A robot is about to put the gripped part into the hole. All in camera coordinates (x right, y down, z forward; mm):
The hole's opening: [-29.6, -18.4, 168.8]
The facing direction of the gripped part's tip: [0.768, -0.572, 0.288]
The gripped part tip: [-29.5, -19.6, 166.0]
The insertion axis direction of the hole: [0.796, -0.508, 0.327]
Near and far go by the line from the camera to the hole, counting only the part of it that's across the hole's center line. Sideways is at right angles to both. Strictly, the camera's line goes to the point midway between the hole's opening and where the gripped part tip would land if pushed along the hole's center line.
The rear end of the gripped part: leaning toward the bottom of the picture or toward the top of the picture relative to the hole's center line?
Down
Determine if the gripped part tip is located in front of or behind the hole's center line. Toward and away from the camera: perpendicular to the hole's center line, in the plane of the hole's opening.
In front
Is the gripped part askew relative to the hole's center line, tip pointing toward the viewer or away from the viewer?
Toward
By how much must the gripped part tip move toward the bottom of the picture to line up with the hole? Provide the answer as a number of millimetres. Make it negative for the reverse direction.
+2
